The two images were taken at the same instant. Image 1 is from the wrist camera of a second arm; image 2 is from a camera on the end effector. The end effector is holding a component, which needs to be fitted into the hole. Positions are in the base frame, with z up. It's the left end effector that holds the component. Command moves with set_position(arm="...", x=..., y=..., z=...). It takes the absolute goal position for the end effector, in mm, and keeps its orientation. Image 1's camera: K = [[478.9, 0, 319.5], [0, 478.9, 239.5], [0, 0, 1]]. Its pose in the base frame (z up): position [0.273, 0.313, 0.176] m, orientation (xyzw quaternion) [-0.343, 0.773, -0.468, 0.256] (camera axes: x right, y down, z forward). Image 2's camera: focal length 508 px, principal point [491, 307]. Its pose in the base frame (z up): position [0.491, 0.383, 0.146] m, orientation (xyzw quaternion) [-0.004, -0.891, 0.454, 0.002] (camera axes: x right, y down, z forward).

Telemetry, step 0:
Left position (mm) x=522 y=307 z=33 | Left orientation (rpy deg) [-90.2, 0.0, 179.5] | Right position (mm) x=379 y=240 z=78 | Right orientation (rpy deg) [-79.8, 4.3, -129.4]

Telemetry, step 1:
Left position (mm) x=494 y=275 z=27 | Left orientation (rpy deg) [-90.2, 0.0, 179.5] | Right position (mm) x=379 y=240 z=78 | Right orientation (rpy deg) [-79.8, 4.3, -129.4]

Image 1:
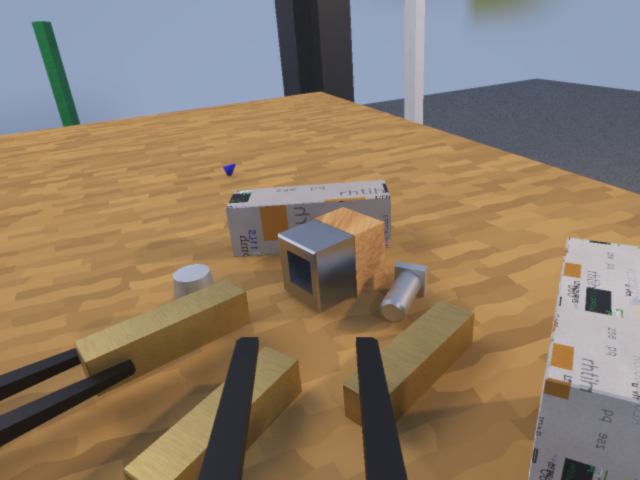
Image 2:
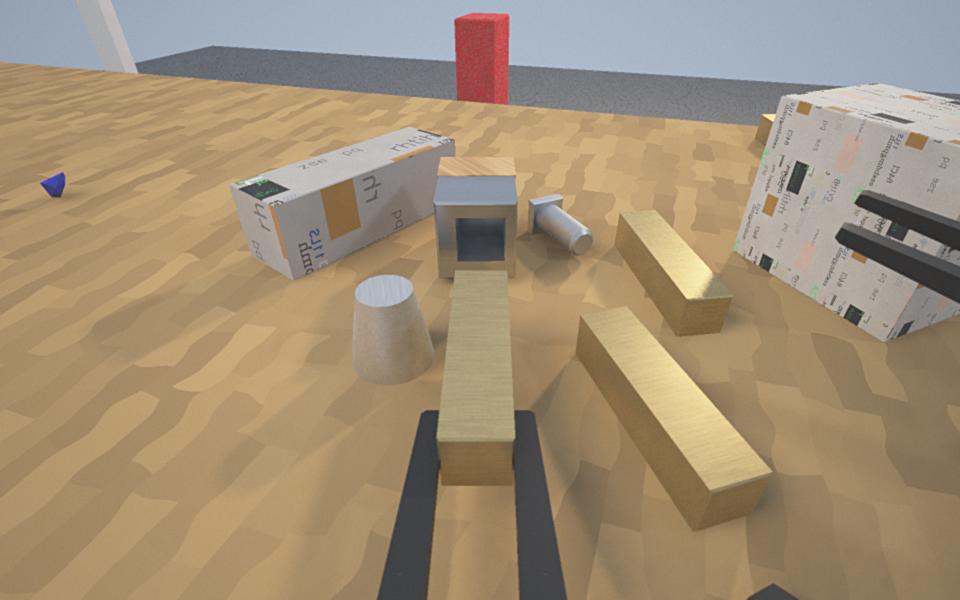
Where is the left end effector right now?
x=494 y=275 z=27

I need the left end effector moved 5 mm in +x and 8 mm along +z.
set_position(arm="left", x=499, y=275, z=35)
